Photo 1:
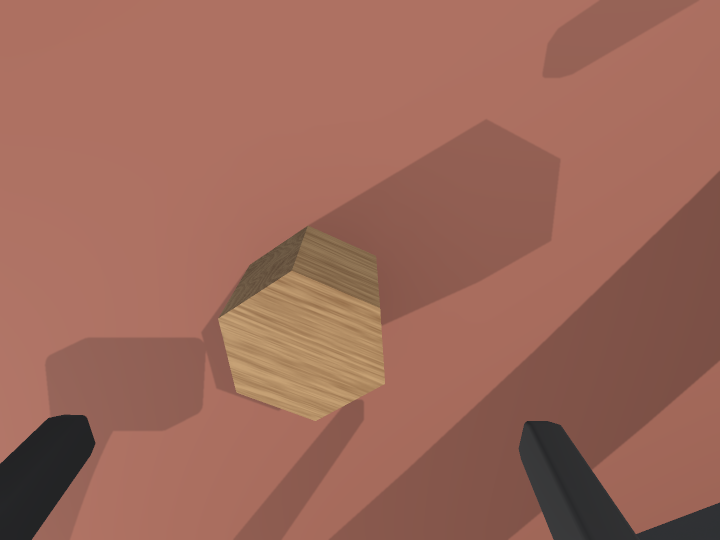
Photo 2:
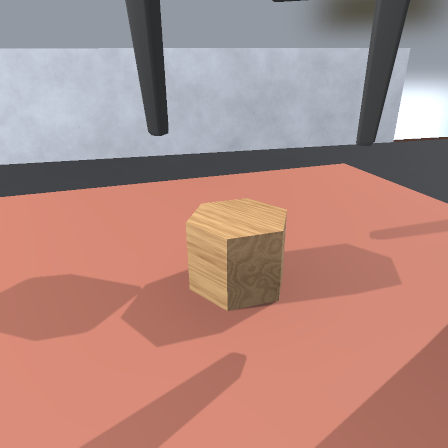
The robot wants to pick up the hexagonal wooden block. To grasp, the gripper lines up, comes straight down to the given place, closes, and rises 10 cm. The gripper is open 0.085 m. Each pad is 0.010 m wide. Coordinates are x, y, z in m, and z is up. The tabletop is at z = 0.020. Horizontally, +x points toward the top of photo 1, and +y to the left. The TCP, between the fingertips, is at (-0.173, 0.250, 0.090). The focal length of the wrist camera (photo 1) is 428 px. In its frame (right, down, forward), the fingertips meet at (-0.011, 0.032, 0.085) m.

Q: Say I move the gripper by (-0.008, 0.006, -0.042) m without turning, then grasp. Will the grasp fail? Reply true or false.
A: false

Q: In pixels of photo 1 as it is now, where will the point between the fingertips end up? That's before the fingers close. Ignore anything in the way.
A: (304, 343)

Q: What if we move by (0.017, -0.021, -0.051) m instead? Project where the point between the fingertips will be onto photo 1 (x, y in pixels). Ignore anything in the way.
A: (398, 254)

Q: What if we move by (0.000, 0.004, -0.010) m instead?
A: (295, 397)

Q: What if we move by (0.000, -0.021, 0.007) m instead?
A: (417, 464)

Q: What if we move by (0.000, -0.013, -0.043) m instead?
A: (369, 320)
